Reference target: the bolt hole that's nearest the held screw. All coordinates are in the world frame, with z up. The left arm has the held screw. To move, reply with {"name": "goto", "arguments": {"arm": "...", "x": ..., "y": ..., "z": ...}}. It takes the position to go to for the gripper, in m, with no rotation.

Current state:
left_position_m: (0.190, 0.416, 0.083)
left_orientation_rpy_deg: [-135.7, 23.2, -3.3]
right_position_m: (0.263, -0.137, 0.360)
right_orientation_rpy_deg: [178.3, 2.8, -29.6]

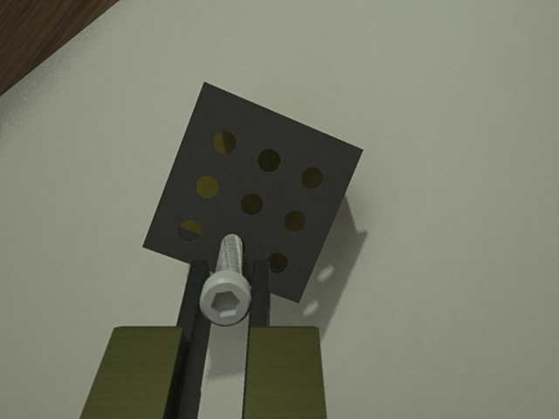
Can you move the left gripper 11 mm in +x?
{"name": "goto", "arguments": {"arm": "left", "x": 0.201, "y": 0.416, "z": 0.083}}
